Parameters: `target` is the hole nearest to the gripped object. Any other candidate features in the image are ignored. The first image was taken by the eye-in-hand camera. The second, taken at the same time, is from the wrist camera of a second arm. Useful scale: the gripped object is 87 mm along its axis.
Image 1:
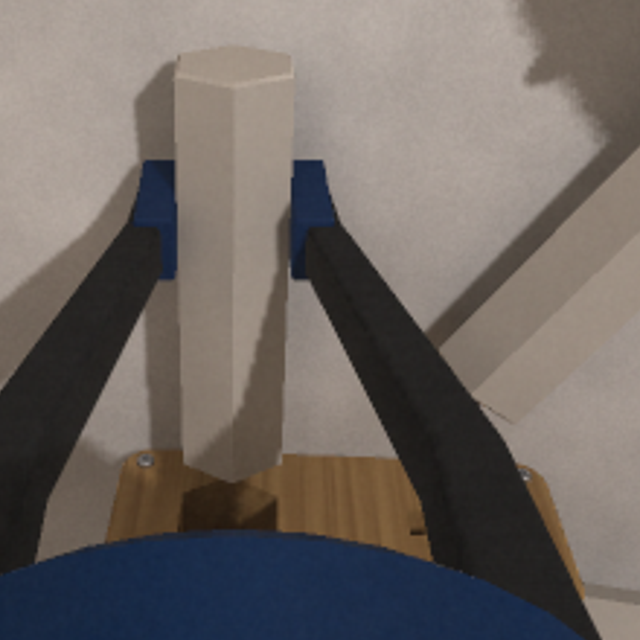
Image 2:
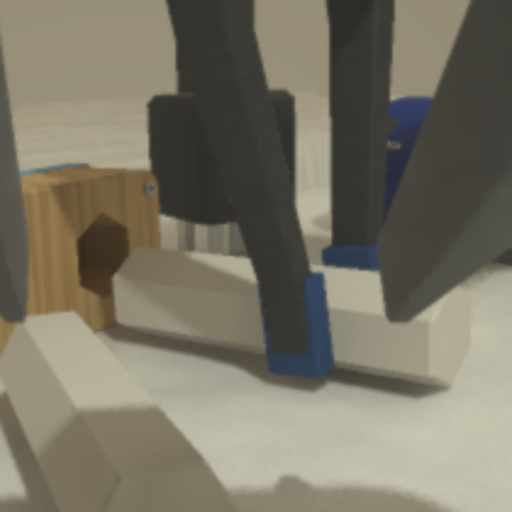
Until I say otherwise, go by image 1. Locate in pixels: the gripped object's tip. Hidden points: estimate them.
[232, 446]
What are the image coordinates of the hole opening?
[228, 515]
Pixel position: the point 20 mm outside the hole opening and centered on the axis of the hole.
[228, 442]
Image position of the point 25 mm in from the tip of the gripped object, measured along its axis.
[232, 351]
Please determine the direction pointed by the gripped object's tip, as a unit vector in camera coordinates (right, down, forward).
[0.00, 0.90, 0.44]
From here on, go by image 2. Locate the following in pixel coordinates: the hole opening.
[104, 256]
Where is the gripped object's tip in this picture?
[138, 289]
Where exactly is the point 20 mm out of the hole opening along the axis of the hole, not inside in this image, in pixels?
[161, 263]
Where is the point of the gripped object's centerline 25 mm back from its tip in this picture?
[214, 300]
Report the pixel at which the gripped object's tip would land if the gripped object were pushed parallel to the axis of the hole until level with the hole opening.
[105, 284]
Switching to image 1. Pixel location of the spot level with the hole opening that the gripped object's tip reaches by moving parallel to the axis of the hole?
[231, 488]
